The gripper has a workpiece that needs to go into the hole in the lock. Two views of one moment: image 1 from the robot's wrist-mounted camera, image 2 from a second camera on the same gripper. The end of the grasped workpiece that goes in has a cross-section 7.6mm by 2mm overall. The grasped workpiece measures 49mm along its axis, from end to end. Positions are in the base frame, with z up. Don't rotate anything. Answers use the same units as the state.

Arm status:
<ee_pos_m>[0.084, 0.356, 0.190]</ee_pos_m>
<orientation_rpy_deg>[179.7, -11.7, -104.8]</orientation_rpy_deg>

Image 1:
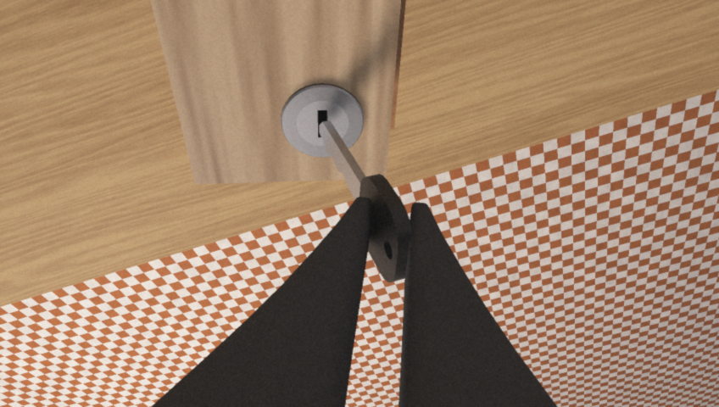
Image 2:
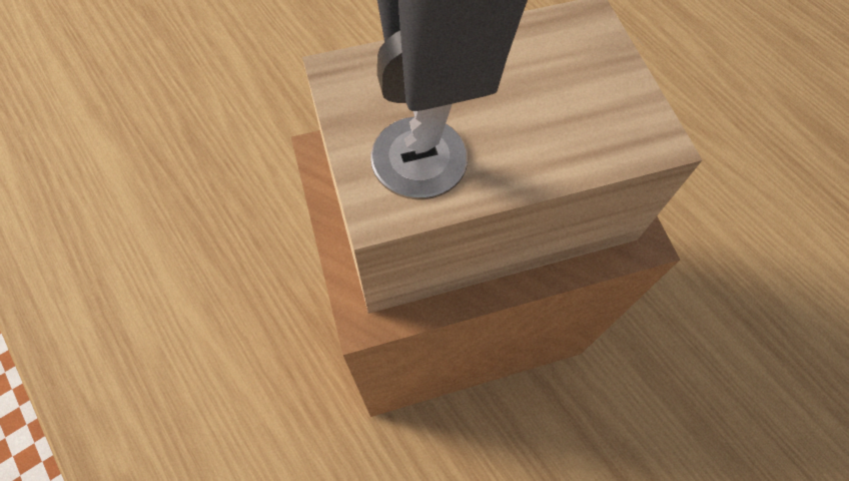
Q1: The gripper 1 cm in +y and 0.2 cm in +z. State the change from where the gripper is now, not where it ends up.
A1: [0.000, 0.010, 0.002]

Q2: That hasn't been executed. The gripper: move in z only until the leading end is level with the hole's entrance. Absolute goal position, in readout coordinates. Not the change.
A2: [0.084, 0.356, 0.188]
